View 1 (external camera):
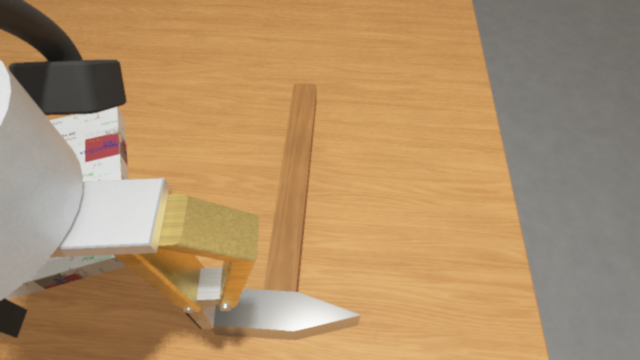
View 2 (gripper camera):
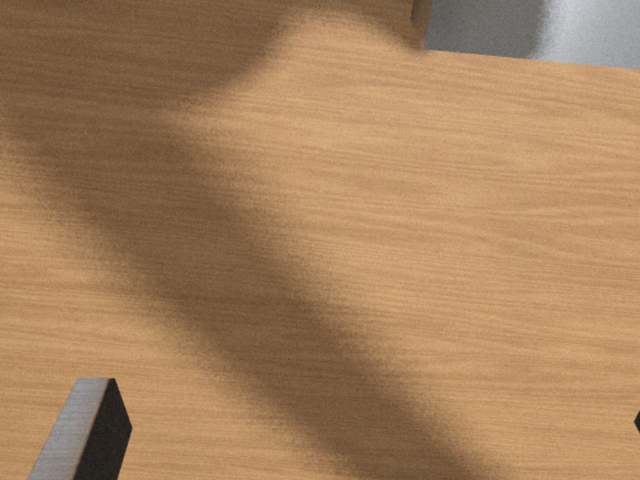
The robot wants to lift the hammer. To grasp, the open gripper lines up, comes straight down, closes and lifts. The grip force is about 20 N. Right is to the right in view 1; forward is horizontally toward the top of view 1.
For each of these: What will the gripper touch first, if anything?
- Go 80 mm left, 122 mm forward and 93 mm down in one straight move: Nothing
